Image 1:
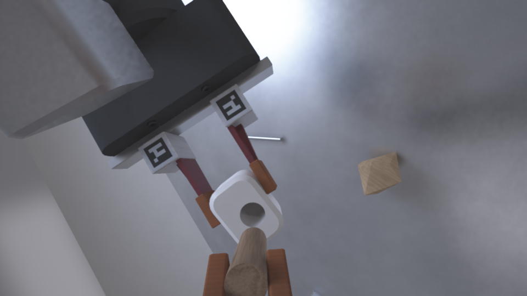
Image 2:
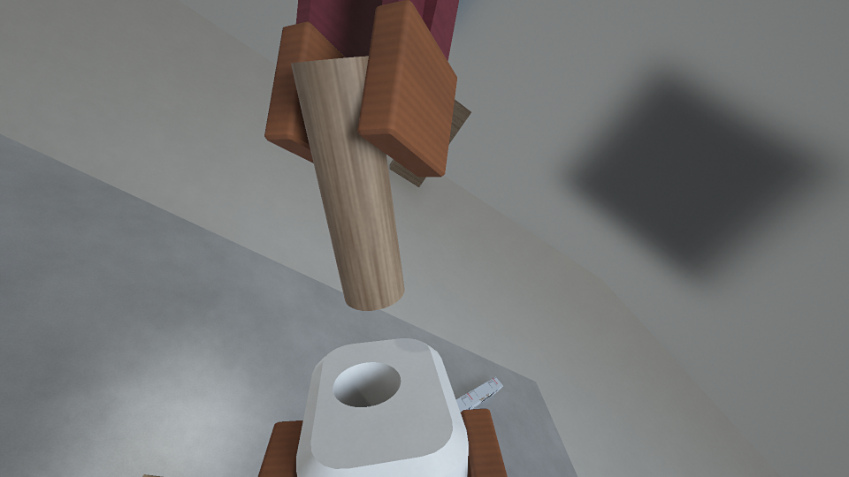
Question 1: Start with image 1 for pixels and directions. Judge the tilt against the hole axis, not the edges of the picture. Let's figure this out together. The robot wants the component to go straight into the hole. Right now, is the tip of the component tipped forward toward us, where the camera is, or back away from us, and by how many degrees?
Back away from us, 9 degrees.

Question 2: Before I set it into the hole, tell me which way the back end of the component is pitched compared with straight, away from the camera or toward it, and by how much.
Toward the camera by 9°

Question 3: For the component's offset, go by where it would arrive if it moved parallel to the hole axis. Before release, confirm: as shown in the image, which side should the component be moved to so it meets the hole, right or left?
Left

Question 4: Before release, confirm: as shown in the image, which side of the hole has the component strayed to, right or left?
Right

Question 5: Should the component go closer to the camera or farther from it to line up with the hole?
Closer

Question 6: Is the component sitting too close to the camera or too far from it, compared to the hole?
Too far

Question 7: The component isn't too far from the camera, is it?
Yes, it is.
